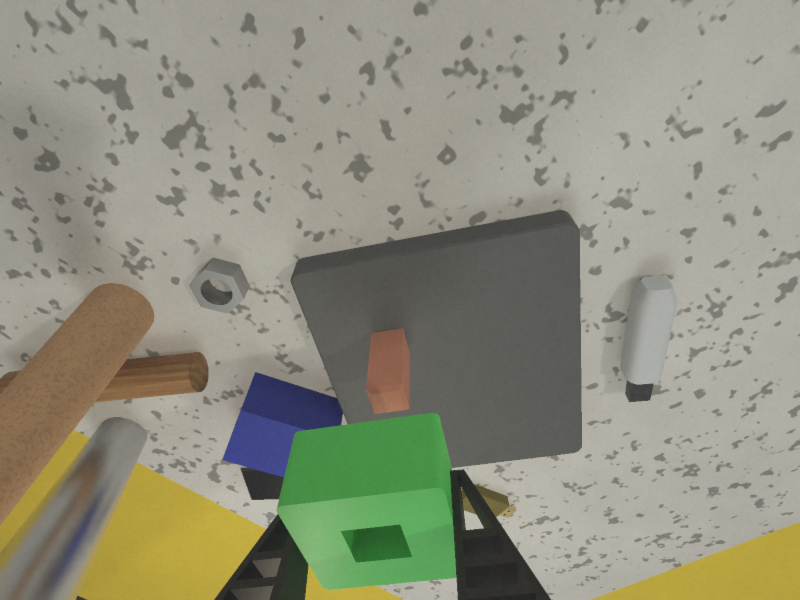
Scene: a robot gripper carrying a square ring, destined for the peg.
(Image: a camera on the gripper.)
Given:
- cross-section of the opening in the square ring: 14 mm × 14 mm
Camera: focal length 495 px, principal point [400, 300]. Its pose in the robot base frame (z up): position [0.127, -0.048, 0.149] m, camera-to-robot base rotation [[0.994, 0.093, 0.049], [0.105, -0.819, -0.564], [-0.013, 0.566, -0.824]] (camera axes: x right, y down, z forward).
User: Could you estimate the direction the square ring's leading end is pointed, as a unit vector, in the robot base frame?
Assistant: [0.00, 0.00, -1.00]
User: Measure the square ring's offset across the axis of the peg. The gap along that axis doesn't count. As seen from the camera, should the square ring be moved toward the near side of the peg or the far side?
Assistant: near
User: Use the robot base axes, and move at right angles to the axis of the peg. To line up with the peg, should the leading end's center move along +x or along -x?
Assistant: +x
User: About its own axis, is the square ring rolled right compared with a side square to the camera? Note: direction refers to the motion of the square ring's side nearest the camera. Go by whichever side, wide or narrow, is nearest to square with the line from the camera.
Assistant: no
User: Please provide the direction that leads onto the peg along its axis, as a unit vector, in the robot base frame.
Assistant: [0.00, 0.00, -1.00]
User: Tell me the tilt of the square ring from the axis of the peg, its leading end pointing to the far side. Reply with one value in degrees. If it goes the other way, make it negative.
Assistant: 0
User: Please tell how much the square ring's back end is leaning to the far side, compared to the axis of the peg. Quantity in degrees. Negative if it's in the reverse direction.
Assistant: 0
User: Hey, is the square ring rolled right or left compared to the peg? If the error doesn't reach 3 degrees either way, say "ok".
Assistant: ok
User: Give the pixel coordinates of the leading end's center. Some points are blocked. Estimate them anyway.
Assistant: [381, 468]
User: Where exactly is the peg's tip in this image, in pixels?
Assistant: [388, 402]
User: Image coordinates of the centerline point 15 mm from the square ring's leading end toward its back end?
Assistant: [378, 519]
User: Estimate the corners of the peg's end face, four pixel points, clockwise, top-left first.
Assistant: [371, 394], [398, 390], [404, 409], [377, 413]
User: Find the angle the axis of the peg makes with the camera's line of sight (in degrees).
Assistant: 46
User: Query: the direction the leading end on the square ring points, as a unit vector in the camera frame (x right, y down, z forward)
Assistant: [0.01, -0.56, 0.83]
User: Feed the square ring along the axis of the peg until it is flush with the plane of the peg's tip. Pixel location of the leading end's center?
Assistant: [384, 404]
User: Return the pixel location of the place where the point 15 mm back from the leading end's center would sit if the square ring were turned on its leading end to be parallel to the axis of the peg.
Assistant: [378, 519]
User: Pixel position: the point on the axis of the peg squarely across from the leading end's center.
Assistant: [385, 466]
